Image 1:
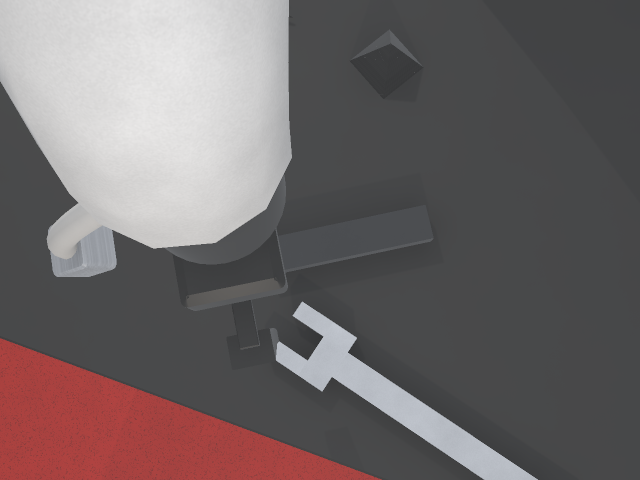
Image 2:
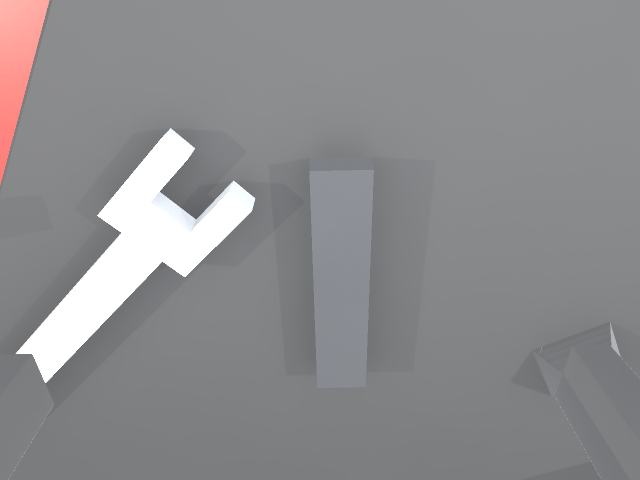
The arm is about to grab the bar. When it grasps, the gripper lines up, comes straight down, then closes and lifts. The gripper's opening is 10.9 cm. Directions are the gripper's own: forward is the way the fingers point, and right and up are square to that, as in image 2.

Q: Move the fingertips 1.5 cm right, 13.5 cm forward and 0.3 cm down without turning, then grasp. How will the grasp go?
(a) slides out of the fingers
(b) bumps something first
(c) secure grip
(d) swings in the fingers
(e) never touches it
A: c
